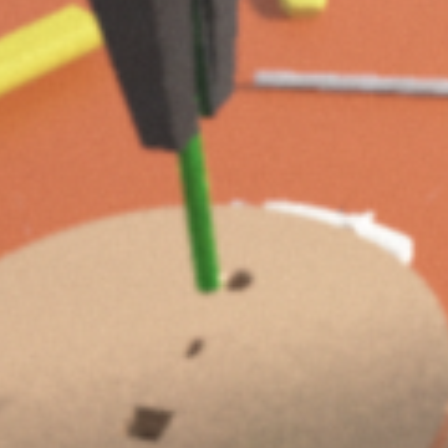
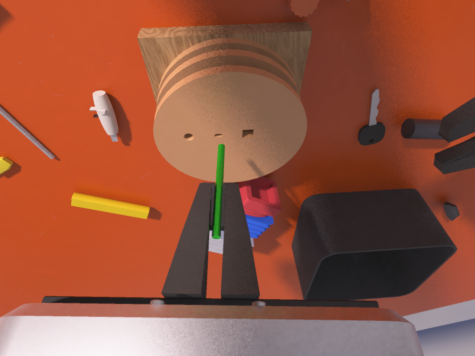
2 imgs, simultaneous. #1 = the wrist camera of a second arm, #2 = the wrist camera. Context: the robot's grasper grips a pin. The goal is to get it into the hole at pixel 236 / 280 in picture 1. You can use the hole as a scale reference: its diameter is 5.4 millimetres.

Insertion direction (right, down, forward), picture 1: [0.11, 0.73, 0.67]
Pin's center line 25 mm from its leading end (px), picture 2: [219, 181]

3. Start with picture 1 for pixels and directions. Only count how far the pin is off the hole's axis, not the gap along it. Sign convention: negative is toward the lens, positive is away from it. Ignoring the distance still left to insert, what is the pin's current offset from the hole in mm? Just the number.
-20.7

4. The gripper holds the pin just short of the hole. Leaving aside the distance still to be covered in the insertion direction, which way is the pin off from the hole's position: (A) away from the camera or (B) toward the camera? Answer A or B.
B
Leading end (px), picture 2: [221, 146]
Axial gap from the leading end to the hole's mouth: 14.7 mm
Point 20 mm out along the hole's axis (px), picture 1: [219, 183]
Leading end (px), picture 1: [208, 286]
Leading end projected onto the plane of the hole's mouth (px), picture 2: [220, 128]
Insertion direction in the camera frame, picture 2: [-0.07, -0.81, 0.59]
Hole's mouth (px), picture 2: [188, 137]

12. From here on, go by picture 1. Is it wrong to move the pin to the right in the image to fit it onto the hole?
No
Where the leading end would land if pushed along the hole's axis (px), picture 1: [222, 359]

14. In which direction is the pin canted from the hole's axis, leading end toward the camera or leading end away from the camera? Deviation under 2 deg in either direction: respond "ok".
Toward
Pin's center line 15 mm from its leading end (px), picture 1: [197, 203]
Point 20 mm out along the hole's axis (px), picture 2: [187, 161]

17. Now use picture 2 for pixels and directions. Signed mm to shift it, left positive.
19.7 mm

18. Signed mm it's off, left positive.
-19.7 mm

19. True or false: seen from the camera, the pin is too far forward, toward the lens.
True
